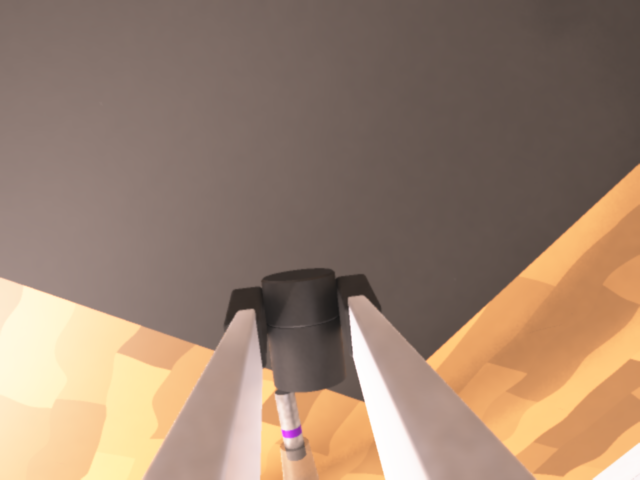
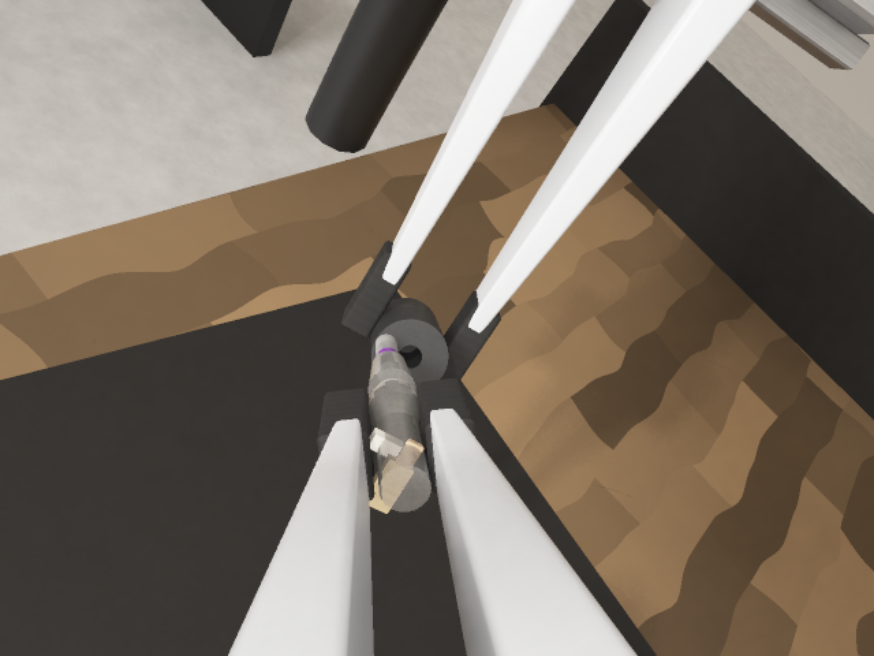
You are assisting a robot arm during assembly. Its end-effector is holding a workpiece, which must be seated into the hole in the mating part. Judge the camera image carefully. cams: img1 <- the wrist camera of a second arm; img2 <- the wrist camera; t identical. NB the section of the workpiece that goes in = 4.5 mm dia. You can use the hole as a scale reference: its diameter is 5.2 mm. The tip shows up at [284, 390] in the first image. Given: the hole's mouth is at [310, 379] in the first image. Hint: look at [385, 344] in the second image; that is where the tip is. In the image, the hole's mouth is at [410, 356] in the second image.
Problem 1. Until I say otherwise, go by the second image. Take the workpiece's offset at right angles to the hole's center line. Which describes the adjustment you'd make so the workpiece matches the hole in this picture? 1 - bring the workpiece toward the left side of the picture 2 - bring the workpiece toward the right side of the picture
2

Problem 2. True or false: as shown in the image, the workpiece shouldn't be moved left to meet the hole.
True
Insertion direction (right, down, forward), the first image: [-0.11, -0.99, -0.08]
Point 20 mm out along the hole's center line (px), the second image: [415, 385]
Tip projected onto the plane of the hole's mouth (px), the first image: [283, 383]
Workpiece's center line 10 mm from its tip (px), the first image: [292, 431]
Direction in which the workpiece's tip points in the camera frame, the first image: [-0.17, -0.97, -0.15]

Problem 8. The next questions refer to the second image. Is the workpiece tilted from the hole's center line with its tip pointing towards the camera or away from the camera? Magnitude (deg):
5° towards
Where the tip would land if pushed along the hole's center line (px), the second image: [385, 342]
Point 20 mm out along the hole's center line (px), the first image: [320, 463]

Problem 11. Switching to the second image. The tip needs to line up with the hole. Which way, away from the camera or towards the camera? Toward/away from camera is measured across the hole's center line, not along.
Away

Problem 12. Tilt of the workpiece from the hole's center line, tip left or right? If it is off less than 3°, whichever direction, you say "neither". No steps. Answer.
neither
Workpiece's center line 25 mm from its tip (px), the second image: [392, 391]

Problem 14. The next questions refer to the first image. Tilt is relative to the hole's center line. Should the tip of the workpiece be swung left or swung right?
It should be swung right.

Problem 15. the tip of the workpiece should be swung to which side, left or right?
right
